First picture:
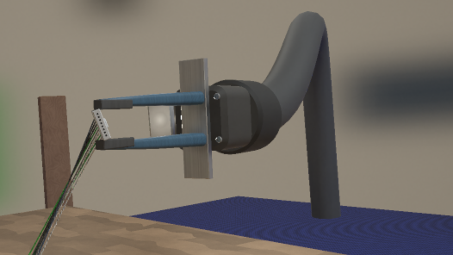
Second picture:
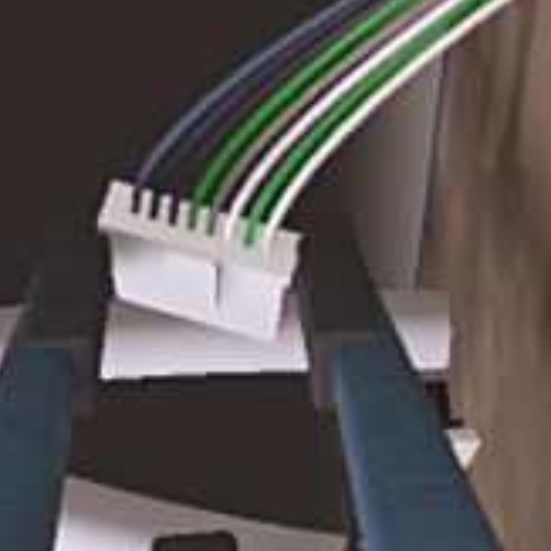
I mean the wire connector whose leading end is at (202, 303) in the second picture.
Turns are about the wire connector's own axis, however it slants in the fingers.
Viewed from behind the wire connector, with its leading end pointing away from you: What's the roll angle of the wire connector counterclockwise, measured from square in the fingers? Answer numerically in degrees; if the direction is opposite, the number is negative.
-19
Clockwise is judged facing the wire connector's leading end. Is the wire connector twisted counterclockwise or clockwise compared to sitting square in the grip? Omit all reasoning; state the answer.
counterclockwise
